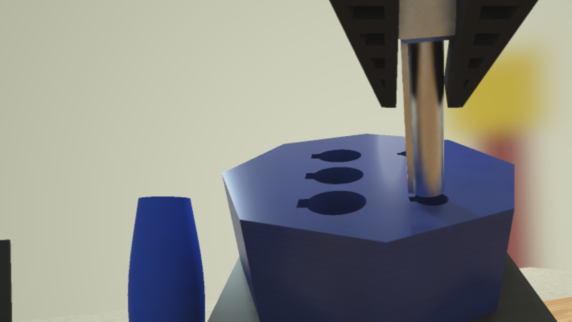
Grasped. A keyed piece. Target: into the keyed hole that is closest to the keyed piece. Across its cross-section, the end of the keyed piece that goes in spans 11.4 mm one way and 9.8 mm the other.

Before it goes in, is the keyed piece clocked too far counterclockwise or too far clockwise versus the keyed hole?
clockwise

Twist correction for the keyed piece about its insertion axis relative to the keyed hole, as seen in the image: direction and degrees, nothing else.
counterclockwise 5°

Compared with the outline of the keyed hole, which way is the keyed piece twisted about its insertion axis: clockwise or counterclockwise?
It's twisted clockwise.

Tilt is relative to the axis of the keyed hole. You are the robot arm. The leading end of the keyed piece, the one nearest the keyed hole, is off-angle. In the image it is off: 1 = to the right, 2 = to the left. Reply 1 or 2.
1

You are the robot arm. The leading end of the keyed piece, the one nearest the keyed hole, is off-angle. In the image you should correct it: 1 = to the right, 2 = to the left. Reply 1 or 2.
2

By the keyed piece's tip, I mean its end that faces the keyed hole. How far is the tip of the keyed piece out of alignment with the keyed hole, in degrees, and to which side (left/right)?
4 degrees, right

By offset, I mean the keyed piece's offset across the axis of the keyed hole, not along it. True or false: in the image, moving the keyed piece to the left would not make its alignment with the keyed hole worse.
False

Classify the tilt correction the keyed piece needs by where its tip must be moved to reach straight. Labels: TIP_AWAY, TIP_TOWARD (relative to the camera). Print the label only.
TIP_TOWARD
